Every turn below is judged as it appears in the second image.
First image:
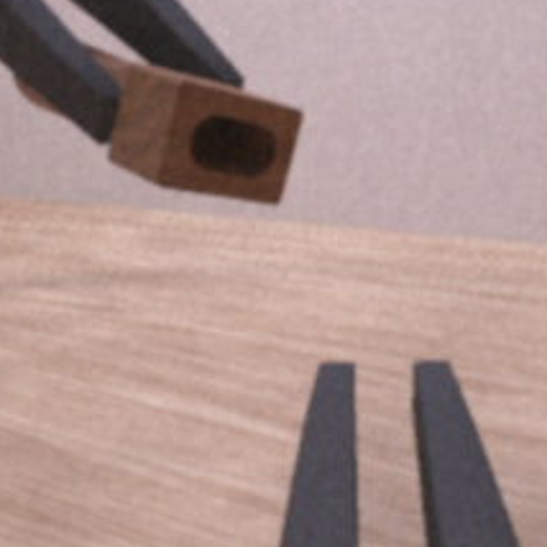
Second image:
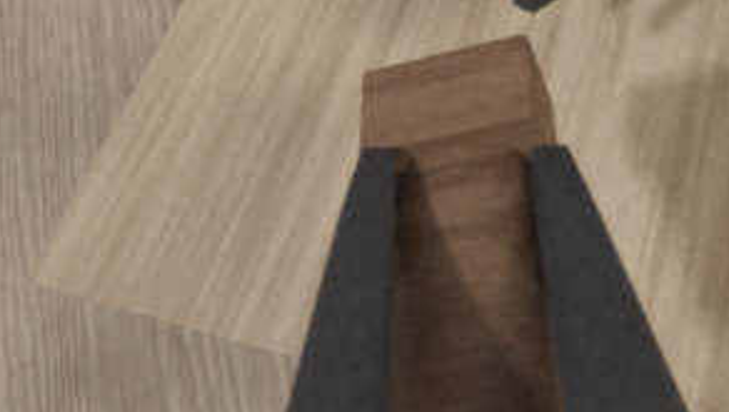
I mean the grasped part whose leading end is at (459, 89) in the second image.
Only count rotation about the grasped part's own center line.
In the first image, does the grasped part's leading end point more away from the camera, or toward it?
toward
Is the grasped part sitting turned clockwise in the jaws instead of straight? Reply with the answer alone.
no
